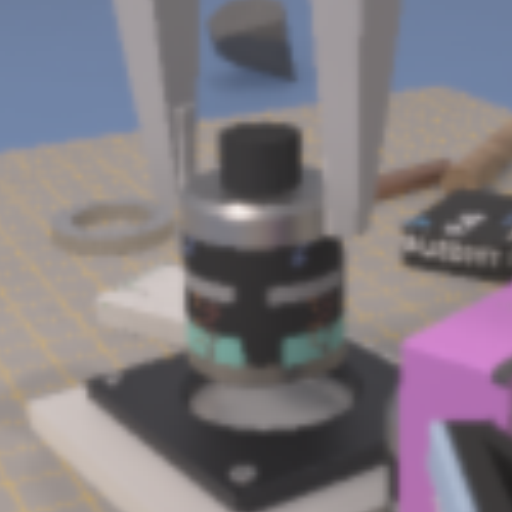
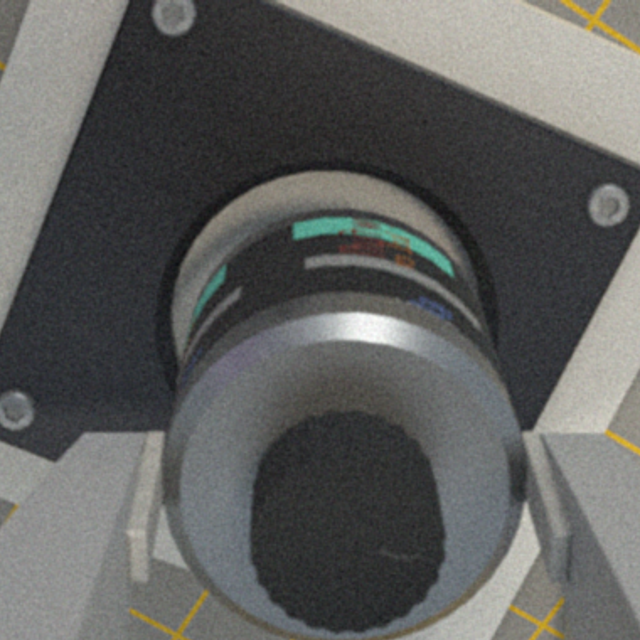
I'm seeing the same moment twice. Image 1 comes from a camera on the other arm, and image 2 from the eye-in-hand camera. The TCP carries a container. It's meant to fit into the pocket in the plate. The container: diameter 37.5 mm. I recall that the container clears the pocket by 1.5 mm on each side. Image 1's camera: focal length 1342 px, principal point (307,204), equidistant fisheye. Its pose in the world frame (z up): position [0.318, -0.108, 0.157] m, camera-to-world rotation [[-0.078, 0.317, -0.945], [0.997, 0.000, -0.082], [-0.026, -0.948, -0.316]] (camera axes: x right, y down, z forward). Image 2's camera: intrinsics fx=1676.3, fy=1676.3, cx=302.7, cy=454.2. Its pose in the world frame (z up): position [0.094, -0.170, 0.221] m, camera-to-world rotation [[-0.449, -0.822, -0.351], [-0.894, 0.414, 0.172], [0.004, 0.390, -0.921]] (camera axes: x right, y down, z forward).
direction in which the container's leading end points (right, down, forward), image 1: [0.02, 0.95, 0.32]
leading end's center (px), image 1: (267,358)
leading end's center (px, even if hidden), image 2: (336,349)
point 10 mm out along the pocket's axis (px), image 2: (328,355)
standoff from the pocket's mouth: 6.7 mm
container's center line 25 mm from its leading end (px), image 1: (263,261)
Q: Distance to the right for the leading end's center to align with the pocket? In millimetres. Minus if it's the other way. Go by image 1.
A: 0.7
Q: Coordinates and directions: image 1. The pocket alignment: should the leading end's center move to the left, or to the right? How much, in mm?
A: 0.7 mm right
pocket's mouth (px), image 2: (326,329)
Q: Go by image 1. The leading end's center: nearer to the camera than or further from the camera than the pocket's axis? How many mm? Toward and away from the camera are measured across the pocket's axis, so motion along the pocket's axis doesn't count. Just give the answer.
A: 0.9 mm further
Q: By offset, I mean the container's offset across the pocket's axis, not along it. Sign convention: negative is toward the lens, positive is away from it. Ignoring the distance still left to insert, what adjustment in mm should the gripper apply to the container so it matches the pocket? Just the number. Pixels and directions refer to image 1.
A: -0.9
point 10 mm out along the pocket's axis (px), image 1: (269,347)
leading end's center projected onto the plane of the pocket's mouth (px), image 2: (335,332)
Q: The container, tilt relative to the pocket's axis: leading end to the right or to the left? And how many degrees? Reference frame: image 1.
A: 0°
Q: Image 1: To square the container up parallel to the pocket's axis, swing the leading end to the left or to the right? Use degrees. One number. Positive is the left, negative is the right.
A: 0
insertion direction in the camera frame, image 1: [0.03, 0.95, 0.32]
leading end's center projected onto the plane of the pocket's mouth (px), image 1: (268,383)
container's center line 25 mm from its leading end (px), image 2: (340,424)
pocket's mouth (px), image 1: (271,385)
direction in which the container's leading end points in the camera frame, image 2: [0.00, -0.39, 0.92]
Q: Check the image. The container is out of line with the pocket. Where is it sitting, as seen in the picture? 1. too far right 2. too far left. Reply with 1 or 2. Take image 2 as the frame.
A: 1
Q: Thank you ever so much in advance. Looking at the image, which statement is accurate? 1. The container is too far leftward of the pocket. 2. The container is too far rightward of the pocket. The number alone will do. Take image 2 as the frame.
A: 2
